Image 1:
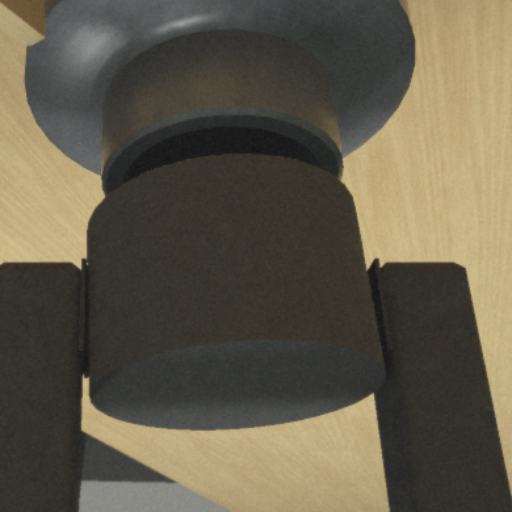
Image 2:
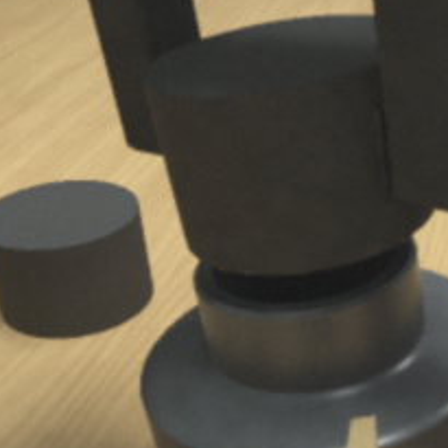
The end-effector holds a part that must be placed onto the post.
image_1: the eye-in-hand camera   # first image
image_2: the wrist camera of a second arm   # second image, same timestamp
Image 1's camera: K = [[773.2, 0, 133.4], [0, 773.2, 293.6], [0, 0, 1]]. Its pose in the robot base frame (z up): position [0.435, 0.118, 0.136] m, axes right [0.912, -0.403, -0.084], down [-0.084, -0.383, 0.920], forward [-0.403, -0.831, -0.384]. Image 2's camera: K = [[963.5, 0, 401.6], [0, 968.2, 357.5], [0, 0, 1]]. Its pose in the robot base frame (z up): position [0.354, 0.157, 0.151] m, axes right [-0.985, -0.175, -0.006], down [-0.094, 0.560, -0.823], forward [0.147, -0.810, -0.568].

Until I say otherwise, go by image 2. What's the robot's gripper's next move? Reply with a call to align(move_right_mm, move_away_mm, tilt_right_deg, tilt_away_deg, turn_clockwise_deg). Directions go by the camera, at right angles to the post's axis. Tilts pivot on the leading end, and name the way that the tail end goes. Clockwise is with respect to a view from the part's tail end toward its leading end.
align(-2.4, -2.2, 1, -2, 0)
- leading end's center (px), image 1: (219, 229)
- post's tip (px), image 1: (220, 186)
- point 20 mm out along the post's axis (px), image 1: (226, 294)
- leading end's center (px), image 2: (311, 215)
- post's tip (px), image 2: (304, 255)
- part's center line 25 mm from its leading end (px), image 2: (284, 74)
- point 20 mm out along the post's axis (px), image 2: (286, 148)
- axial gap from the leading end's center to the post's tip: 6.4 mm
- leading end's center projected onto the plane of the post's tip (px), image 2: (316, 248)
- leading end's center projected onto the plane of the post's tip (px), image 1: (217, 197)
